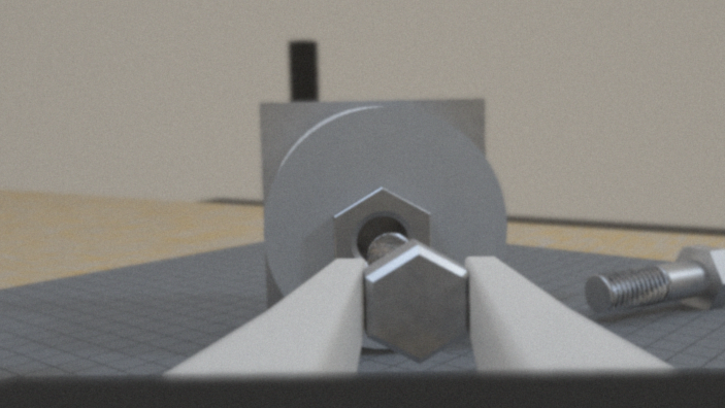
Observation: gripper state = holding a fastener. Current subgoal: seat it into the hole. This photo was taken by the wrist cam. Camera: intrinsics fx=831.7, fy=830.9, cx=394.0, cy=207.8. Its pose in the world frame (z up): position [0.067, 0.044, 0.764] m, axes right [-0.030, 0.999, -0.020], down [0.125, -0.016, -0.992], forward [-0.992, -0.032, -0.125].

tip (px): (391, 256)
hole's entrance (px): (383, 242)
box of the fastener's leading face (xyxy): [367, 232, 415, 281]
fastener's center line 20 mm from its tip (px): (401, 273)
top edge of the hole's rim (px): (383, 216)
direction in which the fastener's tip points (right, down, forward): [-0.10, -0.12, 0.99]
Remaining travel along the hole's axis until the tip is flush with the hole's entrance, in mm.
Can't tell exactly when looking along the axis: about 3 to 25 mm. A look from the side would help.
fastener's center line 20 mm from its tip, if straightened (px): (401, 274)
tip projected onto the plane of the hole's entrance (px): (384, 243)
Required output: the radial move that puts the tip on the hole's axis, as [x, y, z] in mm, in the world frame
[0.0, -0.2, 0.2]
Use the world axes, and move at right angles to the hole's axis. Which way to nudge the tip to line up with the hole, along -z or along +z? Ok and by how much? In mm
0.2 mm +z
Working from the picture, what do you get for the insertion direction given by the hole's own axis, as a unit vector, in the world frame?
[-0.99, -0.13, 0.00]
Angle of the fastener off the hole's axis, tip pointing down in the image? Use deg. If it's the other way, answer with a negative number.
0
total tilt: 0 degrees
